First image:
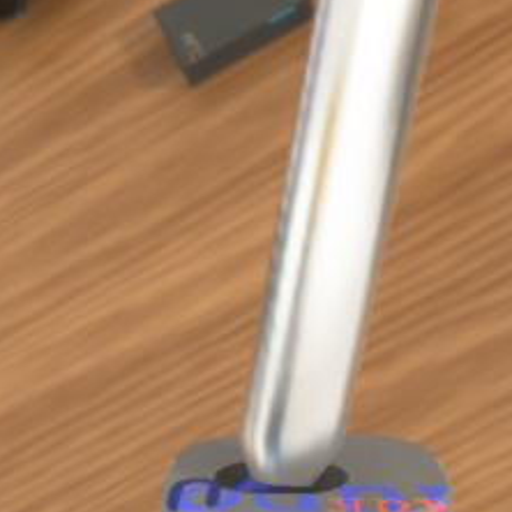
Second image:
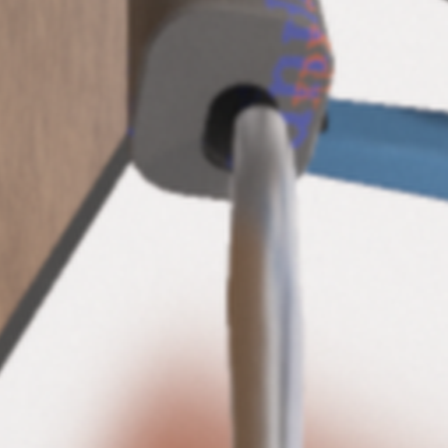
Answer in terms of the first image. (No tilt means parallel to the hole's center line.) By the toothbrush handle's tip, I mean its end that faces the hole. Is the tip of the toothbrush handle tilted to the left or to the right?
The tip is tilted to the left.
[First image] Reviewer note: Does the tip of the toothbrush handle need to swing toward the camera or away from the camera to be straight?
The tip needs to swing 7° away from the camera.
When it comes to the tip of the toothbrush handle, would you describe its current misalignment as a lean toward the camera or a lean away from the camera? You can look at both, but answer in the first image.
Toward
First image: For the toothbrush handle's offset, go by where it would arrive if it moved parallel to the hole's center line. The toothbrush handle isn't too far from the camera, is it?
No, it isn't.
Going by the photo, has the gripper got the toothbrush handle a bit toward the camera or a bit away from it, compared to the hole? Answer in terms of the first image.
A bit toward the camera, 3.0 mm.
